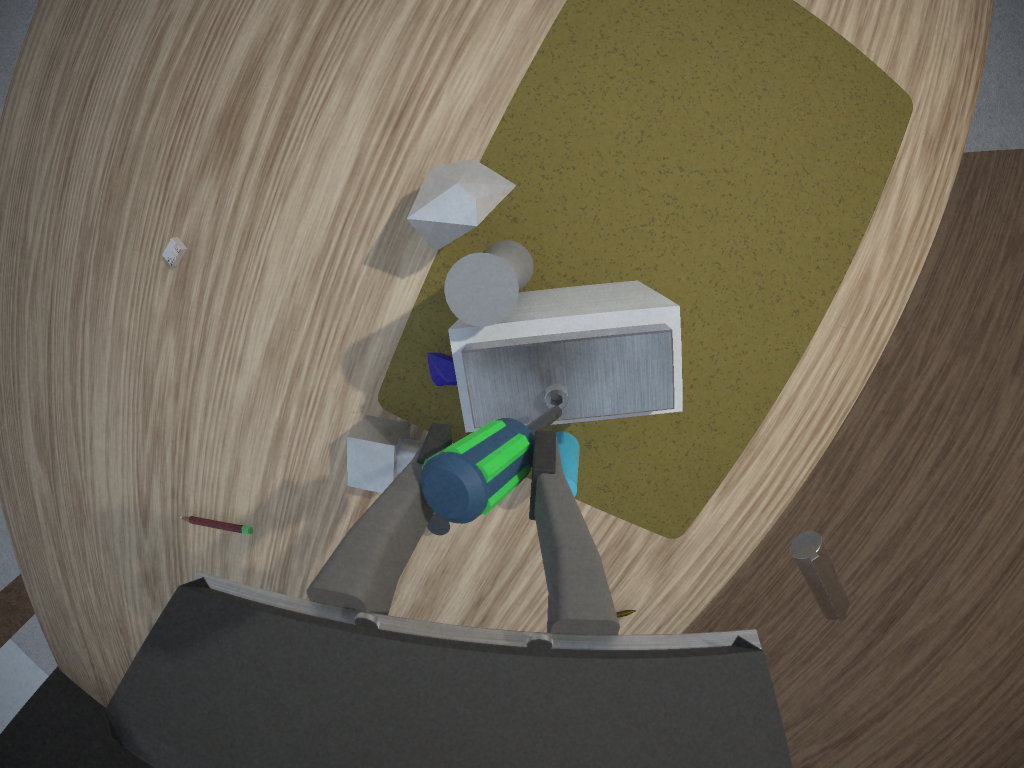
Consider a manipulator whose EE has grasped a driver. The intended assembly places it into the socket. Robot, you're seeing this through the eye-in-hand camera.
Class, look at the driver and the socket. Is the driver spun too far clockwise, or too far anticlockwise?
clockwise

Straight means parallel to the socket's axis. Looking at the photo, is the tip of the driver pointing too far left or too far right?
It's pointing too far right.

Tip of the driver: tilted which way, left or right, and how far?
19.3° to the right

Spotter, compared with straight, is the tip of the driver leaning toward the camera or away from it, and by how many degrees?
Away from the camera, 7.6°

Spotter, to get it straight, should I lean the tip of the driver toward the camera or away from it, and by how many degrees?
Toward the camera, 7.6°

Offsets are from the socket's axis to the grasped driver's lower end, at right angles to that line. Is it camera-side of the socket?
No.

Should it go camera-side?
Yes.

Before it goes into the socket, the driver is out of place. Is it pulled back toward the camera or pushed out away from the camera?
Pushed out
